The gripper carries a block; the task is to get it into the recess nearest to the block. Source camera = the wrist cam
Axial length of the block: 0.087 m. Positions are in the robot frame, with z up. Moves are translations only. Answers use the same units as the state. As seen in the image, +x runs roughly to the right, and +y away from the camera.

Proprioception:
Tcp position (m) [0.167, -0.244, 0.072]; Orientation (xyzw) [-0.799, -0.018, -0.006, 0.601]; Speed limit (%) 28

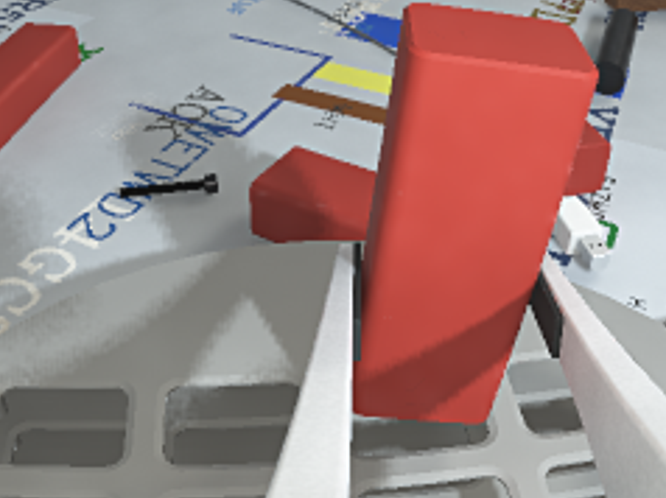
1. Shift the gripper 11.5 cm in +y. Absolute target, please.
[0.167, -0.129, 0.072]
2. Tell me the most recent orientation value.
[-0.799, -0.018, -0.006, 0.601]
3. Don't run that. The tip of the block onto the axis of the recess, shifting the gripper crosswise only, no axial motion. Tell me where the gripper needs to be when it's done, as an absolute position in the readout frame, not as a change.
[0.167, -0.244, 0.072]
